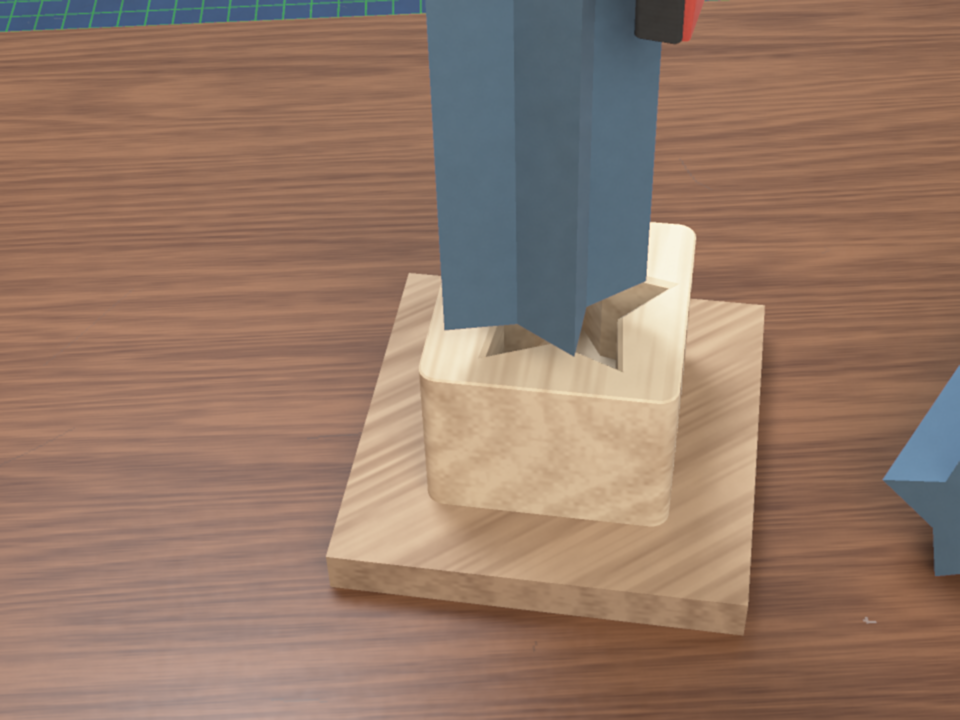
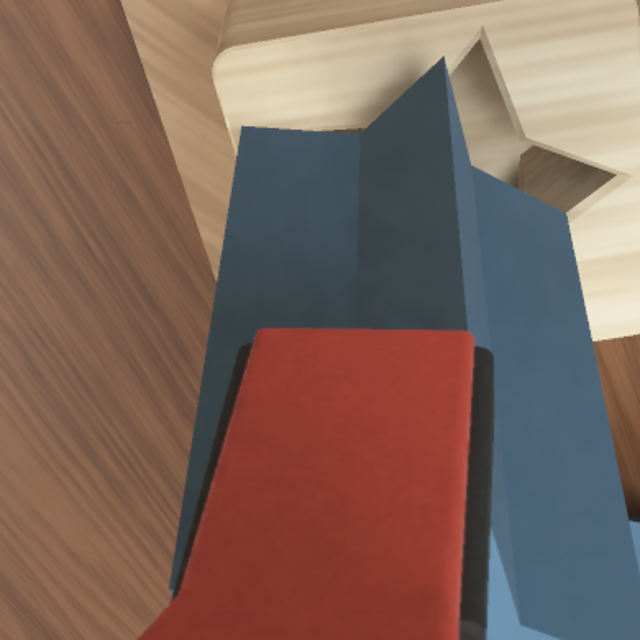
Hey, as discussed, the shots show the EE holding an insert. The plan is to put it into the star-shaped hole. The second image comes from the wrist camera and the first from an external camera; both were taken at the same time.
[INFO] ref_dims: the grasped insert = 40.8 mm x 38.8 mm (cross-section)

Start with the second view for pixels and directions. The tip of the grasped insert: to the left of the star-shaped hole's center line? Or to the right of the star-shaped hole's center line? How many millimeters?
left, 7.6 mm

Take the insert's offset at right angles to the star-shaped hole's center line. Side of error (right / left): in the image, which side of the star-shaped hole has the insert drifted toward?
Left

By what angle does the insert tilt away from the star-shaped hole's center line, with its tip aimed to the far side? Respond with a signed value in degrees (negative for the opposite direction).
0

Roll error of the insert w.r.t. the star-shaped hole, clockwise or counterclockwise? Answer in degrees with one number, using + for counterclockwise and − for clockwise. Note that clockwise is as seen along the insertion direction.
-8

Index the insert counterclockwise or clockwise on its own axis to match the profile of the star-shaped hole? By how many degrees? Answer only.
counterclockwise, 8°

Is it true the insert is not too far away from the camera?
Yes

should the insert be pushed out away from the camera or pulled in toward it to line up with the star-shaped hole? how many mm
pushed out away from the camera, 3.6 mm
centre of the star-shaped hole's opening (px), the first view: (562, 297)
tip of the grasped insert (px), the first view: (534, 283)
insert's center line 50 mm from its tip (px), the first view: (534, 65)
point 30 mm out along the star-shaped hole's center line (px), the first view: (564, 179)
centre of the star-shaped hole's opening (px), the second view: (454, 205)
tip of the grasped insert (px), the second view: (395, 219)
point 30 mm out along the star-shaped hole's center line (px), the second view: (465, 332)
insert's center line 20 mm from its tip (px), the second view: (397, 306)
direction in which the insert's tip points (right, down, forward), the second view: [-0.08, -0.70, 0.71]
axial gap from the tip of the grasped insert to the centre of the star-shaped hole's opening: 9.6 mm
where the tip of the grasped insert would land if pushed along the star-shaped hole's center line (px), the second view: (394, 182)
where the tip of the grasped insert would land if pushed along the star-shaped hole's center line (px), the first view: (535, 319)
